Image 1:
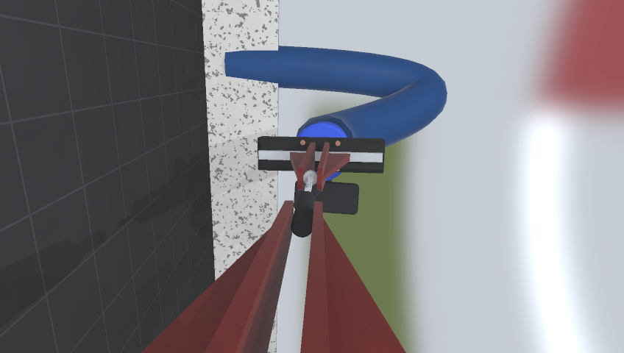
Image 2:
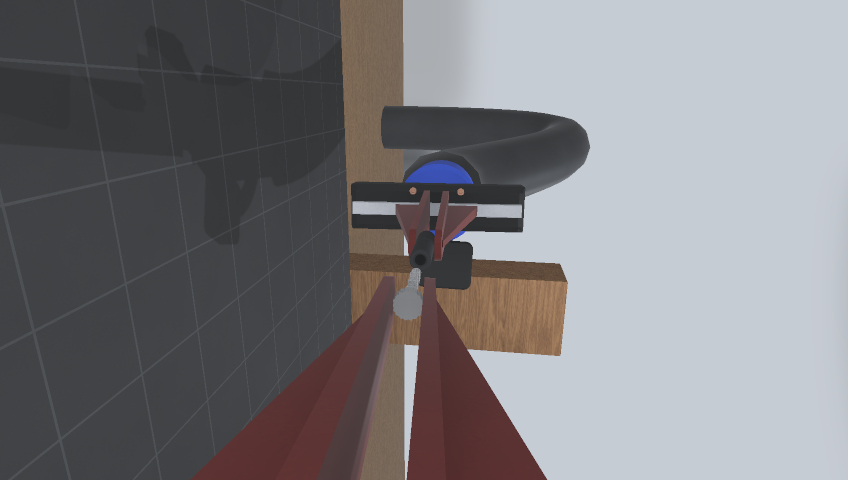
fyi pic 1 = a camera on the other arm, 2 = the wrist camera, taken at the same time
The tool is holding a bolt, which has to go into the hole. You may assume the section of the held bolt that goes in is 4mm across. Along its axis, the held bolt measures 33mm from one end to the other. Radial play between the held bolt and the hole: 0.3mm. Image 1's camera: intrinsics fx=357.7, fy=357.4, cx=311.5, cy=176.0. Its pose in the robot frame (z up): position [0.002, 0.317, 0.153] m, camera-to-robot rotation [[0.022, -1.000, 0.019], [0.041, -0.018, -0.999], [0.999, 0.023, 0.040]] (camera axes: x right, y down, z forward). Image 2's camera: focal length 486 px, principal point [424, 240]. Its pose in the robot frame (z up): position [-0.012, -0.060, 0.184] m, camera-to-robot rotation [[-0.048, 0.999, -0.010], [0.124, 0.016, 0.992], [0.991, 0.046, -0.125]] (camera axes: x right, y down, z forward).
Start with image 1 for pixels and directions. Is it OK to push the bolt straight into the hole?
Yes. It's lined up and straight, so push it straight in.
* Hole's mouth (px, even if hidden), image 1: [306, 199]
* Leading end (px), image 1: [307, 190]
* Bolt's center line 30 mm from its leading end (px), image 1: [310, 178]
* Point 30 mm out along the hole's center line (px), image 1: [308, 186]
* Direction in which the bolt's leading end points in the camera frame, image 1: [-0.04, 0.22, -0.97]
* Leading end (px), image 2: [416, 272]
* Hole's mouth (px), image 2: [420, 260]
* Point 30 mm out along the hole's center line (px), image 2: [413, 281]
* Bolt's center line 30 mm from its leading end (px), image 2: [409, 301]
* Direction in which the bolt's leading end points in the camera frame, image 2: [0.06, -0.23, 0.97]
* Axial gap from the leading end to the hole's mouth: 1.83 cm
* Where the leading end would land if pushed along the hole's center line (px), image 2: [419, 260]
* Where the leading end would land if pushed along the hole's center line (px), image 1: [306, 199]
